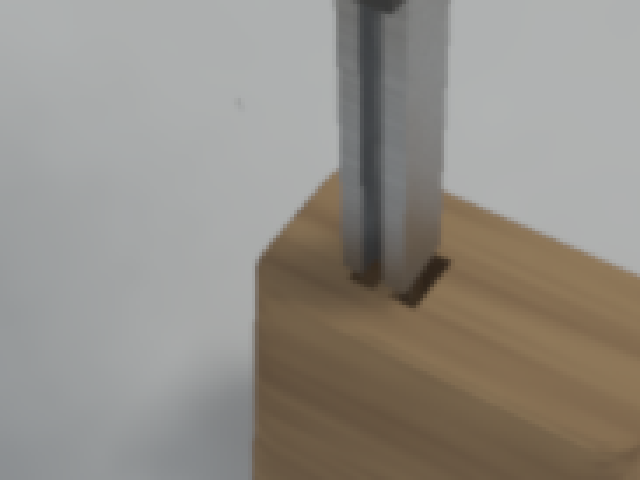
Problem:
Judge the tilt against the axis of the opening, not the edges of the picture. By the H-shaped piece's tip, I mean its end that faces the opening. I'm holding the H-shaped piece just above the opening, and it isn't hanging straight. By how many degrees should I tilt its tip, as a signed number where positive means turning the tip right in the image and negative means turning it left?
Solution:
-3°

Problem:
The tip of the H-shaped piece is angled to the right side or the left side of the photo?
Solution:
It is angled to the right side.

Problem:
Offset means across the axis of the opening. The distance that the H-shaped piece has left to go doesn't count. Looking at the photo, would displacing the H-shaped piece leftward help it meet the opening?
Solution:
No

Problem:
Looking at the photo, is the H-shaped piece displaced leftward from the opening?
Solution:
Yes

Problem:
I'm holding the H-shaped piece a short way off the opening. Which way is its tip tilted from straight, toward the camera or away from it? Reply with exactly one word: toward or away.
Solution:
away

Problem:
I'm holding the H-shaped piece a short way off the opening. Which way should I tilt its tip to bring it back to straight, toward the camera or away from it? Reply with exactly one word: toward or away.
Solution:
toward

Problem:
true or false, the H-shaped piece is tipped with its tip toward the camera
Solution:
false
